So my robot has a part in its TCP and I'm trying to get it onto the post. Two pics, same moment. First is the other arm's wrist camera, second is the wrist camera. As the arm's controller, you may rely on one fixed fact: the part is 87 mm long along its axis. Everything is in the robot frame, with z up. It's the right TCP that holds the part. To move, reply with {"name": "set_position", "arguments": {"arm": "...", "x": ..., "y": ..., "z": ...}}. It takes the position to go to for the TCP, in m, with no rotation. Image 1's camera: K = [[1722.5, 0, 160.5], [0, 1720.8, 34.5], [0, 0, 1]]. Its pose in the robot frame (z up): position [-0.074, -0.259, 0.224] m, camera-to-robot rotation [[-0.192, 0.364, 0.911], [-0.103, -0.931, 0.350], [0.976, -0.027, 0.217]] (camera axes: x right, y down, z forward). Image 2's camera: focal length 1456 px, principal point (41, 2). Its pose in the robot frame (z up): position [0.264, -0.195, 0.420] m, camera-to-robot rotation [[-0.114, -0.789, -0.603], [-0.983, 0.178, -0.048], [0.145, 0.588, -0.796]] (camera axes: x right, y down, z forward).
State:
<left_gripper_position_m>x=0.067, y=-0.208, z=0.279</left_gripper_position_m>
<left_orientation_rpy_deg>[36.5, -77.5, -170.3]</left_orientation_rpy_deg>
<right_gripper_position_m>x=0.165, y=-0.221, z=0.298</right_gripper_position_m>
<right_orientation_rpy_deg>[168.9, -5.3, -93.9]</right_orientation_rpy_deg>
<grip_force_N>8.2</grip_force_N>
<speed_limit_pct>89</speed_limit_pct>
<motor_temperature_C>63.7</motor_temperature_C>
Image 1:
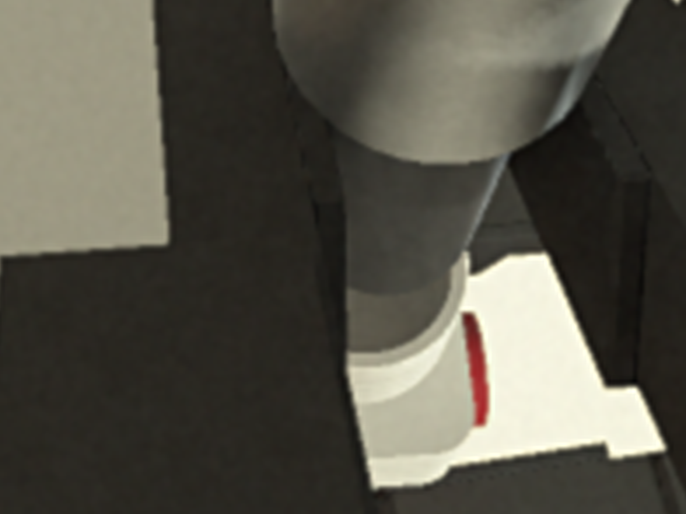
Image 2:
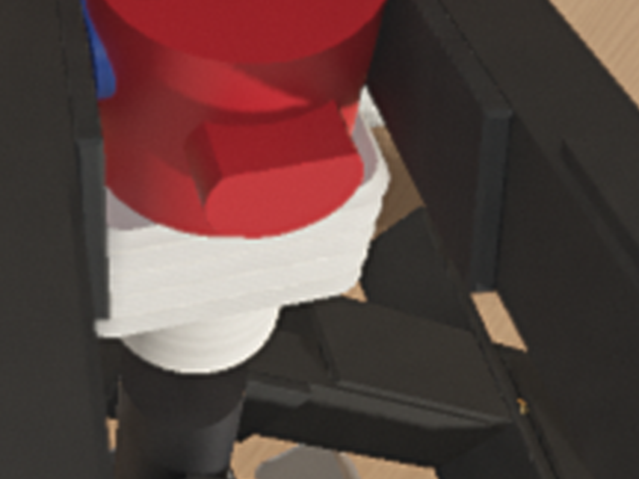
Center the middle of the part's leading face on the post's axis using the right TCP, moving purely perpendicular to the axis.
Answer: {"name": "set_position", "arguments": {"arm": "right", "x": 0.165, "y": -0.222, "z": 0.298}}
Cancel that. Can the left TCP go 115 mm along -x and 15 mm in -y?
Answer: {"name": "set_position", "arguments": {"arm": "left", "x": -0.048, "y": -0.223, "z": 0.279}}
